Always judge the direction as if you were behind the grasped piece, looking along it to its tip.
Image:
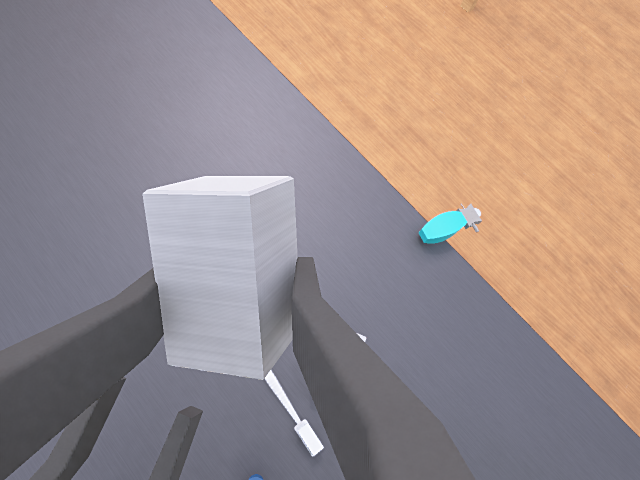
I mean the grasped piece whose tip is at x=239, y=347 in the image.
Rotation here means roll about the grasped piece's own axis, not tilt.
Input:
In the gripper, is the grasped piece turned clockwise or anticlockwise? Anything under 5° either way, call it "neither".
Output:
clockwise

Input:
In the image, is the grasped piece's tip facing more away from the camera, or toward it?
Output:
away
